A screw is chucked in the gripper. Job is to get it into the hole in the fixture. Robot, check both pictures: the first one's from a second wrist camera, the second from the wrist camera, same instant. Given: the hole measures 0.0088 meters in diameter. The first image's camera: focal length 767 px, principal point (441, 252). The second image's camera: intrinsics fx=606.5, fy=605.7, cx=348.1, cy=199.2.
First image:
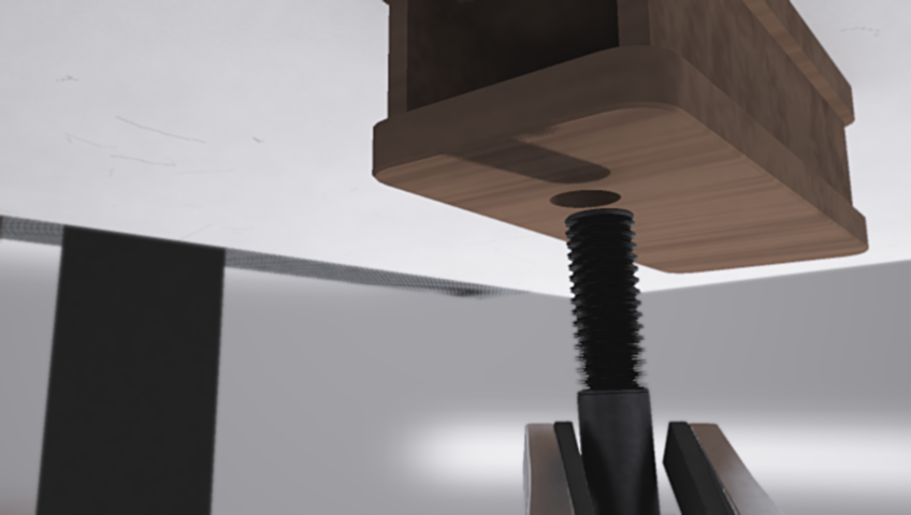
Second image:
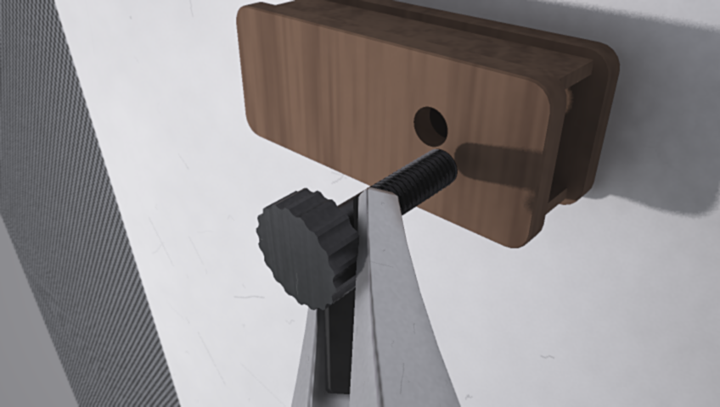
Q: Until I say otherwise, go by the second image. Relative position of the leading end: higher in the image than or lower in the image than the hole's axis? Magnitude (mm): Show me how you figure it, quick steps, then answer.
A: Leading end at (442, 166), hole at (430, 127)
Gap along the axis ≈ 4.3 mm
Pushed straight in, it lands at (454, 159)
Its miss has a component of 39.7 px toward the bottom of the picture
Scale that way ≈ 4.83 px/mm
Offset = 39.7 / 4.83 = 8.2 mm
So: 8.2 mm lower
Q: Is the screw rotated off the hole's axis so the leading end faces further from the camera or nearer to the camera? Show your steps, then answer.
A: Leading end at (442, 166)
30 mm back along its center line: (337, 231)
If it were straight, that would be at (338, 227)
The difference has a component of 3.2 px further from the camera
At about 3.44 px/mm, that's 3.2 / 3.44 = 0.9 mm
Its tail end leans asin(0.9 / 30) = 2° that way, so its leading end points nearer to the camera
So: Nearer
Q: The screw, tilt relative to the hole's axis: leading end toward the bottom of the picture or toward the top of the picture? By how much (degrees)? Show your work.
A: Leading end at (442, 166)
30 mm back along its center line: (337, 231)
If it were straight, that would be at (338, 227)
The difference has a component of 3.4 px toward the bottom of the picture
At about 5.83 px/mm, that's 3.4 / 5.83 = 0.6 mm
Its tail end leans asin(0.6 / 30) = 1° that way, so its leading end points toward the top of the picture
So: 1 degree up
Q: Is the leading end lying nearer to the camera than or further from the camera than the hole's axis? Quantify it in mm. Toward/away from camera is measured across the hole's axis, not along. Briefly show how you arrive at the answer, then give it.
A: The second image: leading end at (442, 166), hole at (430, 127)
The first image: leading end at (598, 216), hole at (585, 199)
Let g be the gap along the axis, d the offset away from the second image's camera, and s the offset downward in the second image
s ≈ 8.2 mm
In the second image it looks 1.4 mm out along the axis: 0.67 g + 0.75 d - 0.04 s = 1.4
In the first image it looks 2.0 mm out along the axis: 0.97 g + 0.09 d - 0.24 s = 2.0
Solving: g = 4.2 mm, d = -1.5 mm
So: 1.5 mm nearer
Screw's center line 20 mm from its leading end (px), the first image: (613, 395)
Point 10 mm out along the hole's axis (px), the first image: (587, 278)
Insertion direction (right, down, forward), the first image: [0.00, -0.98, 0.19]
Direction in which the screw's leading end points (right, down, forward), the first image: [-0.03, -0.98, 0.21]
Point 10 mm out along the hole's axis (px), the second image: (399, 142)
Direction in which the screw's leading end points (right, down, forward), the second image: [0.69, -0.41, 0.60]
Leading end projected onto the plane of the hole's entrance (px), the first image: (597, 180)
